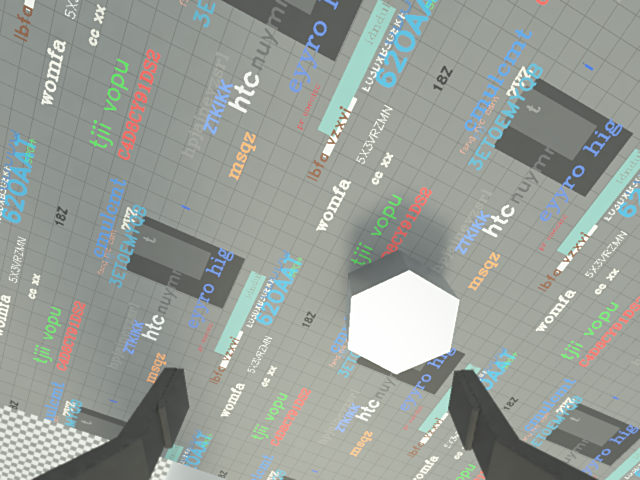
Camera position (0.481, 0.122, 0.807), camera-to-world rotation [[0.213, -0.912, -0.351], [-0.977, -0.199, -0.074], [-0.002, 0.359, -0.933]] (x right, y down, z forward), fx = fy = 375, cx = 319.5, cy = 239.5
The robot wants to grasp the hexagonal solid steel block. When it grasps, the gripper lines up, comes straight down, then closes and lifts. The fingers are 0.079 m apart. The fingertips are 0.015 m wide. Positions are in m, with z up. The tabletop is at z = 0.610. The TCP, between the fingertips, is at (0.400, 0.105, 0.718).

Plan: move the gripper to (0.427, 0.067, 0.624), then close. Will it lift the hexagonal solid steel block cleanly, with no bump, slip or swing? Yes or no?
No
